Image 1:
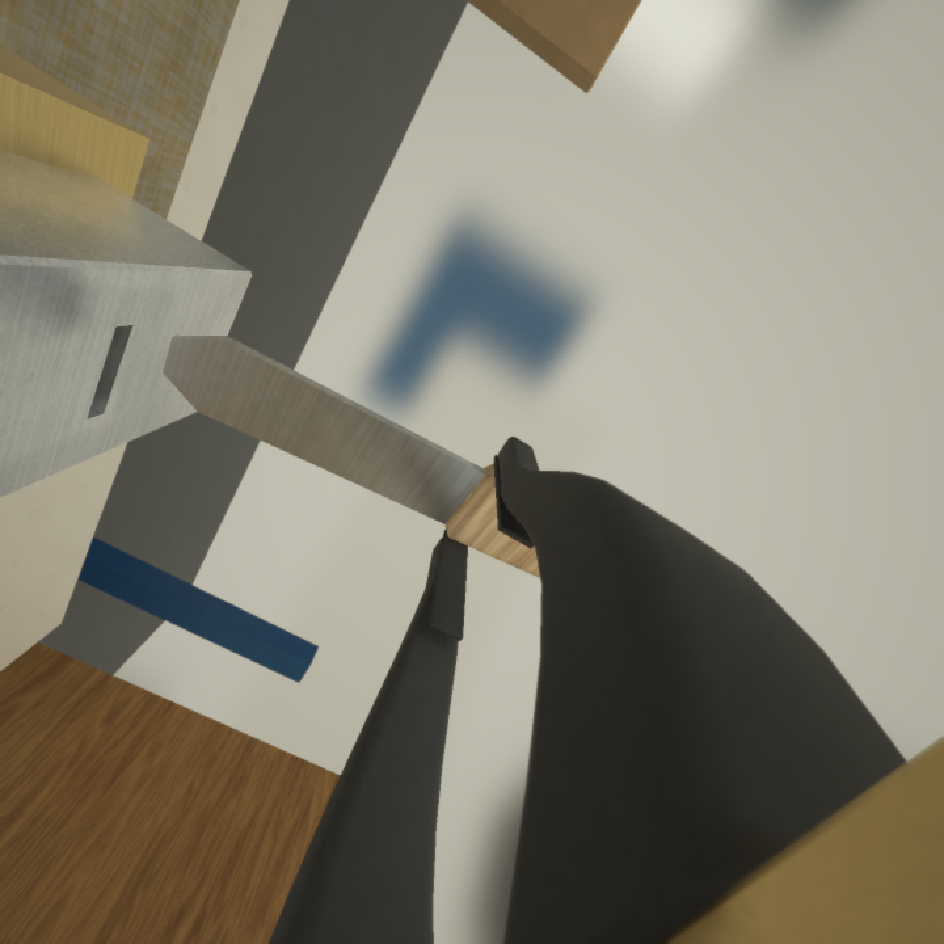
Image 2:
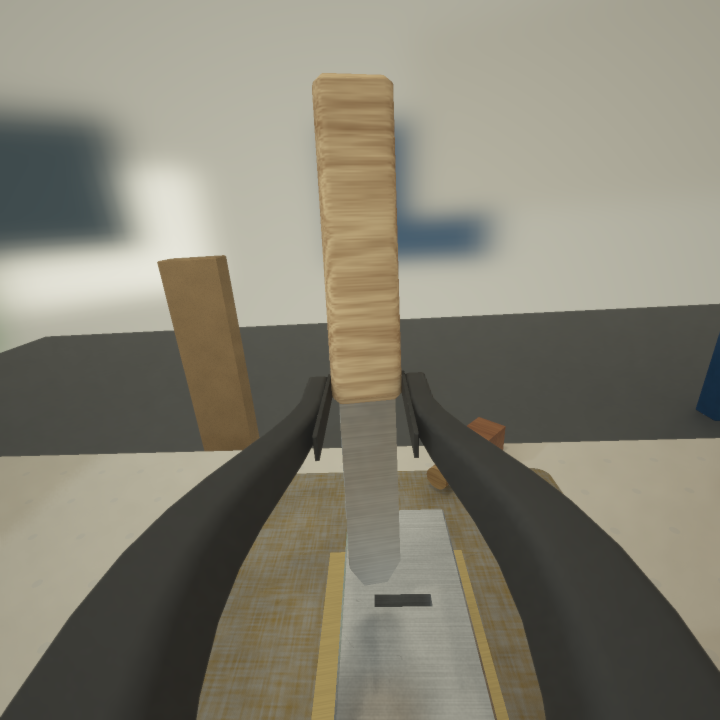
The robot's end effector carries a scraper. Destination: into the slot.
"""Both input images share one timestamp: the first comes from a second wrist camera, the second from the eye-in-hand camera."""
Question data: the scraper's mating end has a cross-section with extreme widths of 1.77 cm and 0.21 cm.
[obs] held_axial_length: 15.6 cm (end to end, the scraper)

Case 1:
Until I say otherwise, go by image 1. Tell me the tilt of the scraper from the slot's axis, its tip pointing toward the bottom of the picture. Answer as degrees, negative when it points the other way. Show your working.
Tip at (168, 354)
50 mm back along its center line: (402, 467)
If it were straight, that would be at (399, 484)
The difference has a component of 18.3 px toward the top of the picture
At about 4.65 px/mm, that's 18.3 / 4.65 = 3.9 mm
Its tail end leans asin(3.9 / 50) = 4° that way, so its tip points toward the bottom of the picture
Final answer: 4

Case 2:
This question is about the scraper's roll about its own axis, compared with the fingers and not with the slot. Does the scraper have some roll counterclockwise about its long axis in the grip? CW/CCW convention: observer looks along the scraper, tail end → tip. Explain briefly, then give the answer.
Across its tip, its midline runs from (163, 371) to (173, 336)
Square in the fingers, that would run from (161, 372) to (175, 335)
So it's rolled about 11° counterclockwise
Final answer: yes

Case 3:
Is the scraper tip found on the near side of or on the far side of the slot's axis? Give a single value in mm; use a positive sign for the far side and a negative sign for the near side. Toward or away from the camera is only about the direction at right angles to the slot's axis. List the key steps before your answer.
Image 1: tip at (168, 354), slot at (109, 372)
Image 2: tip at (375, 582), slot at (402, 600)
Let g be the gap along the axis, d the offset away from image 1's camera, and s the offset downward in image 1
s ≈ -8.5 mm
In image 1 it looks 5.7 mm out along the axis: 0.89 g + 0.45 d + 0.02 s = 5.7
In image 2 it looks 4.8 mm out along the axis: 0.59 g + 0.75 d - 0.31 s = 4.8
Solving: g = 8.5 mm, d = -3.8 mm
Final answer: -3.8

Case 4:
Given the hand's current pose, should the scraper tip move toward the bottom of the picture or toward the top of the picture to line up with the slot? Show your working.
Tip at (168, 354), slot at (109, 372)
Gap along the axis ≈ 8.5 mm
Pushed straight in, it lands at (125, 329)
Its miss has a component of 45.5 px toward the top of the picture
Scale that way ≈ 5.34 px/mm
Offset = 45.5 / 5.34 = 8.5 mm
Final answer: down

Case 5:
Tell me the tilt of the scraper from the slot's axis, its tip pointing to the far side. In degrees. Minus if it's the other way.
-10

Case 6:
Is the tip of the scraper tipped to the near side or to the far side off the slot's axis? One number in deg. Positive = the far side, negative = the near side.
-10

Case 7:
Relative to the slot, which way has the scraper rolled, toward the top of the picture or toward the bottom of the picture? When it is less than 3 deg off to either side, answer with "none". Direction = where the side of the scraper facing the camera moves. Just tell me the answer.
down

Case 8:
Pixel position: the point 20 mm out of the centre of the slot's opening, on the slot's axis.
(207, 426)

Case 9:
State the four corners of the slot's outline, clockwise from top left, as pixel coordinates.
(115, 326), (133, 324), (103, 413), (86, 419)

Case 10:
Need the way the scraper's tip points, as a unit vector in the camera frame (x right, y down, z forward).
[-0.84, -0.42, -0.33]

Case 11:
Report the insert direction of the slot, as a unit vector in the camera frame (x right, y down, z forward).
[-0.85, -0.50, -0.17]

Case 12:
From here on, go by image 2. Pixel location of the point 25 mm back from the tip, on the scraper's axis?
(372, 518)

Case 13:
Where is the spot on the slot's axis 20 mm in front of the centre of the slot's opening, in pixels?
(402, 558)

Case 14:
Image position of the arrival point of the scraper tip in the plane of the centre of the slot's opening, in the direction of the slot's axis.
(376, 599)

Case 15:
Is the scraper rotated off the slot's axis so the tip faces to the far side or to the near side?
near side

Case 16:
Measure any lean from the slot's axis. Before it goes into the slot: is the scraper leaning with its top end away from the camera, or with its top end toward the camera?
away
